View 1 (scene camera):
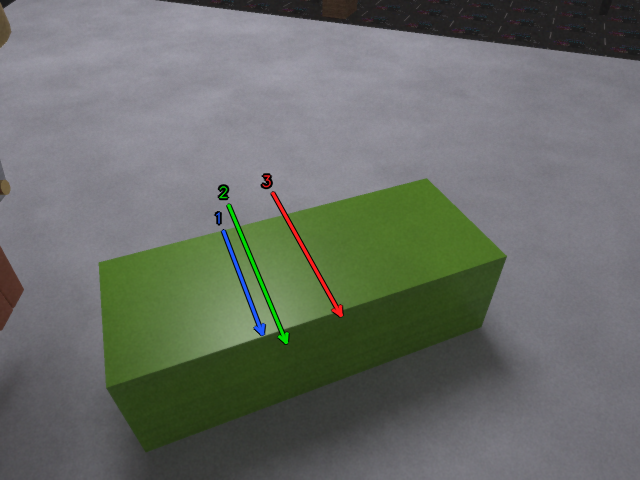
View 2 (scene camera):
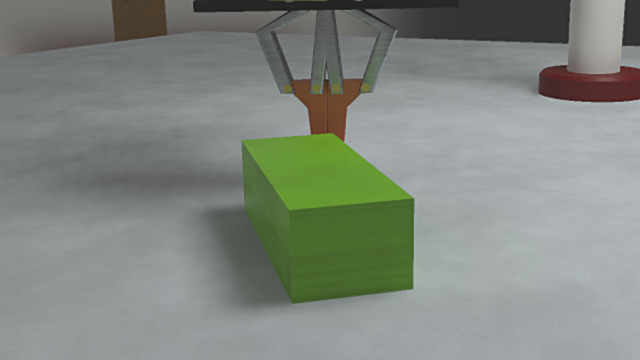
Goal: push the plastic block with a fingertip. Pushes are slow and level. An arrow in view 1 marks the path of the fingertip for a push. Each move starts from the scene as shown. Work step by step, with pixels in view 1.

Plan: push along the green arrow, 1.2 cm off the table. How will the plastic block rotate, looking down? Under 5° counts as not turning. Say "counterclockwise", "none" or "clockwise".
Center of mass: (304, 297)
Path: (228, 205) to (286, 342)
Looking along the push, its line passes 1.0 cm right of the center of mass.
Pushing on the right turns it counterclockwise.
Answer: counterclockwise

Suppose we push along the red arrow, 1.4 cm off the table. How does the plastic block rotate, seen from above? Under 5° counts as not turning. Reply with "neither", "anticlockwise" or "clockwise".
Center of mass: (304, 297)
Path: (272, 193) to (340, 315)
Looking along the push, its line passes 0.9 cm left of the center of mass.
Pushing on the left turns it clockwise.
Answer: clockwise
